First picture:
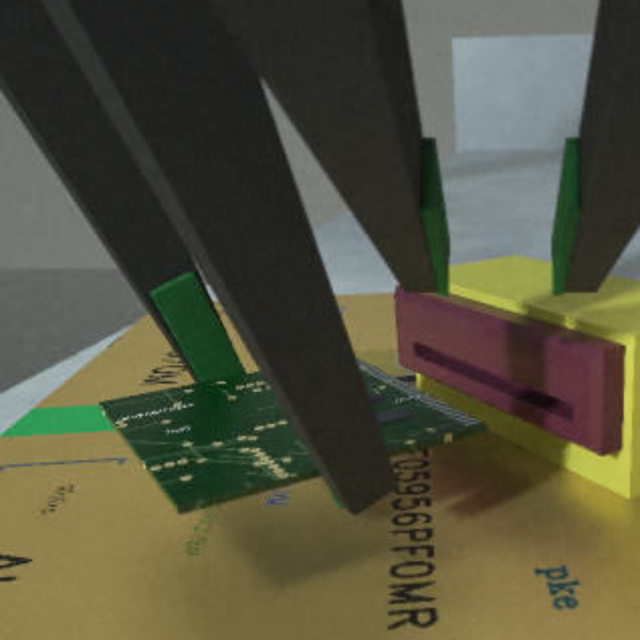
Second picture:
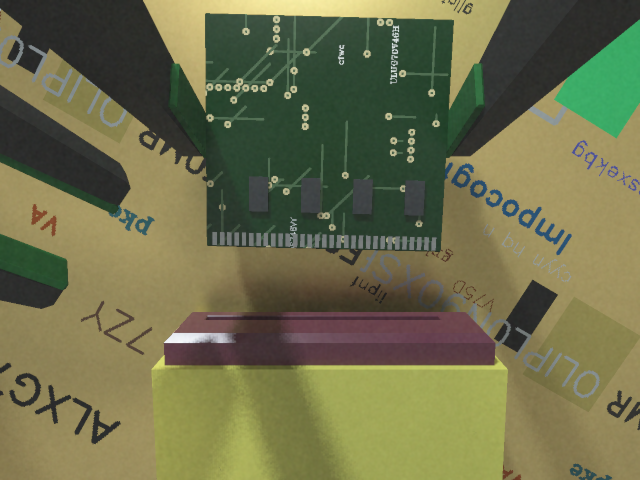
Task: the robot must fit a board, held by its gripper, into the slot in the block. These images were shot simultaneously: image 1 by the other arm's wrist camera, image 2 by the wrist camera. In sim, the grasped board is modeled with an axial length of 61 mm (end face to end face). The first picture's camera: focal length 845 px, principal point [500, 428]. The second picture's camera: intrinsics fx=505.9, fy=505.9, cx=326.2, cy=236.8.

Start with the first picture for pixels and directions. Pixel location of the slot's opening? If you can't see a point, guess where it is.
[483, 377]

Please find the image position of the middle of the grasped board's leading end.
[410, 387]

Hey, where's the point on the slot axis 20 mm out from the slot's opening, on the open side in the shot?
[412, 394]

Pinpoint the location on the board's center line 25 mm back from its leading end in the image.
[307, 410]

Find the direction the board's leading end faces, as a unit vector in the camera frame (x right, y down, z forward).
[0.82, -0.22, 0.52]

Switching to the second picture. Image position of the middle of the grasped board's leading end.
[323, 248]

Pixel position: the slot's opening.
[322, 317]

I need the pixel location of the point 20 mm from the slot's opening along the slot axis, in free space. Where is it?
[322, 248]

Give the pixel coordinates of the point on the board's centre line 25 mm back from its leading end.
[326, 156]

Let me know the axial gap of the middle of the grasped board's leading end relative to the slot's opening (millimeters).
20

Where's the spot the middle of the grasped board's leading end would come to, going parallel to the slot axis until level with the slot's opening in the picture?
[323, 319]

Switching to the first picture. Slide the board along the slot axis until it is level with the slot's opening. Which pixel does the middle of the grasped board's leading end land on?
[482, 370]

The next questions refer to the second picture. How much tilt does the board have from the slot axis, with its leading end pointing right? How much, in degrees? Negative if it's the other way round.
-1

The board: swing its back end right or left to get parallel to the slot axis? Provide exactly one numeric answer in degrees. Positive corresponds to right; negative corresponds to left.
-1

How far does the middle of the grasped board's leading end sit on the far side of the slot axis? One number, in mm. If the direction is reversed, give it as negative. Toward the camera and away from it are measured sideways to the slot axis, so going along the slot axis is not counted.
-2

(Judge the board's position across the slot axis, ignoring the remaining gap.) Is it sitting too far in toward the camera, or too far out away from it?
Too far in toward the camera
